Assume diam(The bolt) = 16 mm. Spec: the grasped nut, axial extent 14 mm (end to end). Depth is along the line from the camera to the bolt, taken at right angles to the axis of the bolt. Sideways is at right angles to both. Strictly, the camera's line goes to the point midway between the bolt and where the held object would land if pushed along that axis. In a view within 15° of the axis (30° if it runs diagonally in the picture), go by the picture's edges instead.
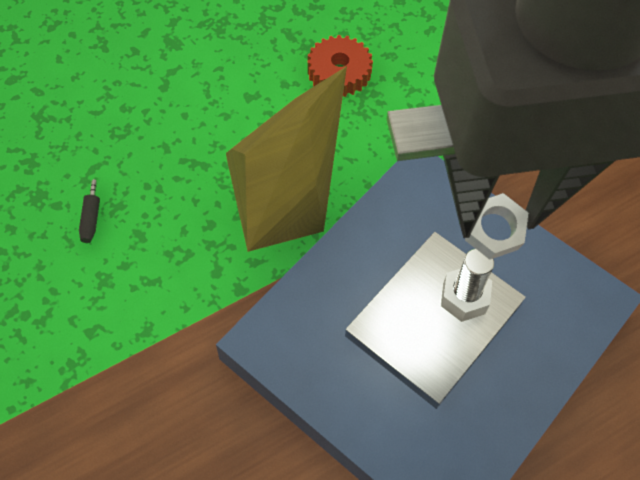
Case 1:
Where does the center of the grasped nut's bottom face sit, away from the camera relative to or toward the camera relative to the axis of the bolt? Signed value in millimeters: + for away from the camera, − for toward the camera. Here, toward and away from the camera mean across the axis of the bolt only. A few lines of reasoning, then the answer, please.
Lower end at (493, 230), bolt at (479, 261)
Gap along the axis ≈ 34.2 mm
Pushed straight on, it lands at (480, 263)
Its miss has a component of 1.6 px toward the camera
Scale that way ≈ 1.67 px/mm
Offset = 1.6 / 1.67 = 1.0 mm
=> -1.0
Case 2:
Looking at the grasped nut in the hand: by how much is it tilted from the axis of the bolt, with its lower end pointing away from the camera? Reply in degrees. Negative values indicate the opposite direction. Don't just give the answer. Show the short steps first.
If it were straight, the grasped nut would be seen about 32° from end-on
It's seen about 19° from end-on
Its rear end leans 32 - 19 = 13° toward the camera, so its lower end points away from the camera
=> 13
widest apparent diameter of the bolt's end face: 28 px
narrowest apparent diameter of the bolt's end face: 24 px
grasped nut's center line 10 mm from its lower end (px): (497, 225)
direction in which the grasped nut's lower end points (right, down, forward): [0.01, 0.25, 0.97]
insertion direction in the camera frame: [-0.02, 0.48, 0.88]
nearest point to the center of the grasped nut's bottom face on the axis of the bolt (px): (493, 228)
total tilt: 14 degrees
